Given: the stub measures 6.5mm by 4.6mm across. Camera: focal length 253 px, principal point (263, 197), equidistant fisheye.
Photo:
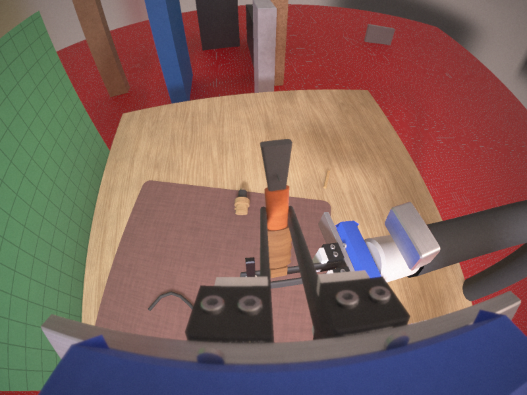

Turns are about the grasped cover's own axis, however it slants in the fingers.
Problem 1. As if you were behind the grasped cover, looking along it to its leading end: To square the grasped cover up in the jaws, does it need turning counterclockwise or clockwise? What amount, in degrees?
9.1° clockwise
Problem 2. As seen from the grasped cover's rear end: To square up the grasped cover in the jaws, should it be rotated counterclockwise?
no
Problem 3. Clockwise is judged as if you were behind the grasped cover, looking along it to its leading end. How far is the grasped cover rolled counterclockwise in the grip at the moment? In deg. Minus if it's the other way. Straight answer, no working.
9.1
